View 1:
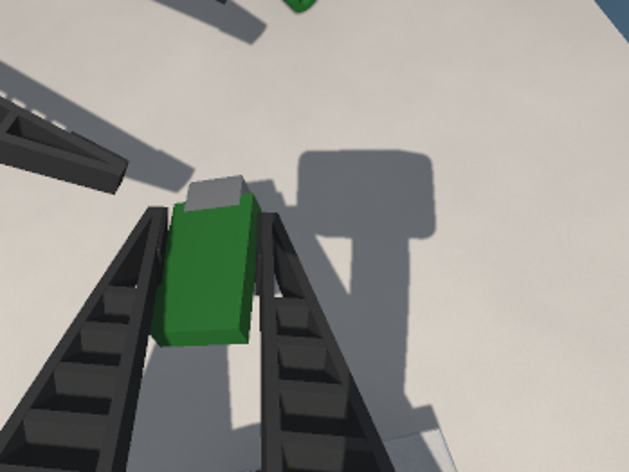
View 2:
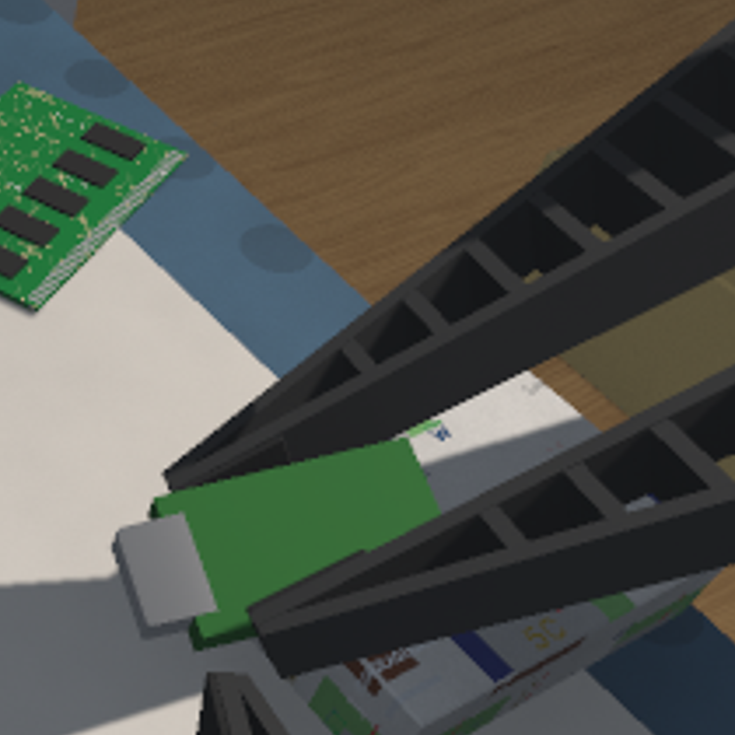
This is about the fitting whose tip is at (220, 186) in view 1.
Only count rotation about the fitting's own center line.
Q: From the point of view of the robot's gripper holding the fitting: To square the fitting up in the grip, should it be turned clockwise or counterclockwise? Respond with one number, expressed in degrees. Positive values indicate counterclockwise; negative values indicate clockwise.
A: -21.3
